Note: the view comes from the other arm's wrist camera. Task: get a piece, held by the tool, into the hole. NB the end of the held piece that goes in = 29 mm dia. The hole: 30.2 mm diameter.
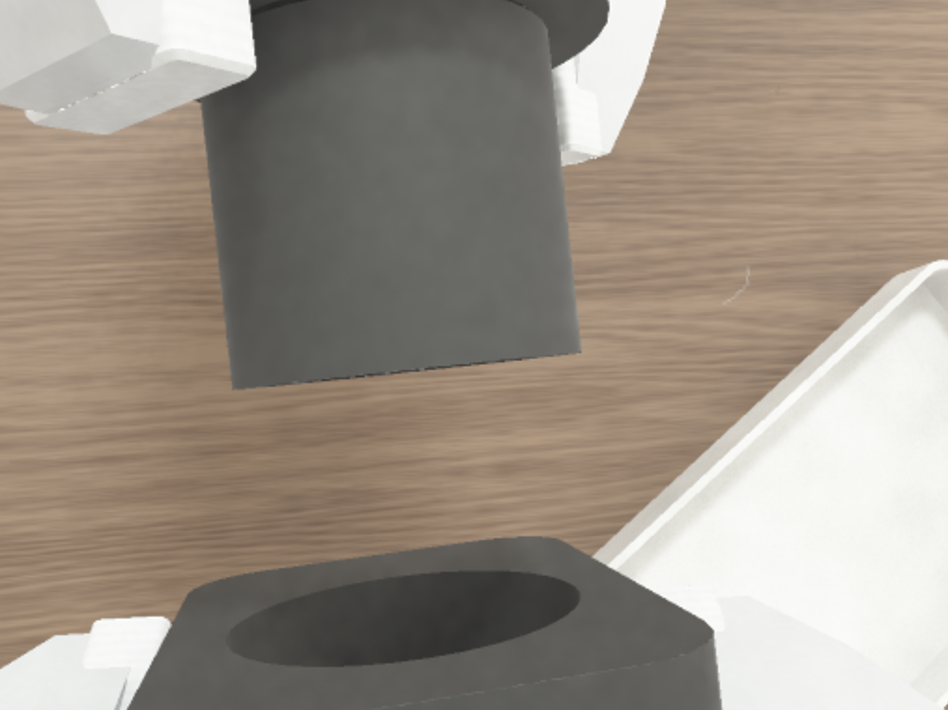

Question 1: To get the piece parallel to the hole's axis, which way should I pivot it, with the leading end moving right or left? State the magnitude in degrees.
0°
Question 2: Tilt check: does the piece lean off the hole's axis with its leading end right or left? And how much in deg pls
0°
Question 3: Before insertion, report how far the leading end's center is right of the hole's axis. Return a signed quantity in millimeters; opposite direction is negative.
2.6
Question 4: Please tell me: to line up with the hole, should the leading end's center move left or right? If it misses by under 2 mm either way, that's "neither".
left
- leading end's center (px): (408, 371)
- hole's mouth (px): (404, 611)
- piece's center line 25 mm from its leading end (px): (376, 73)
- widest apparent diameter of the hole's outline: 356 px
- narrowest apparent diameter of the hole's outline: 85 px
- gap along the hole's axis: 20.4 mm
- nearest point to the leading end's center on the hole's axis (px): (377, 374)
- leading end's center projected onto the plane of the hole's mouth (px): (435, 612)
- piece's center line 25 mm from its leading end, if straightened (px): (374, 73)
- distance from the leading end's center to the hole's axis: 3.2 mm
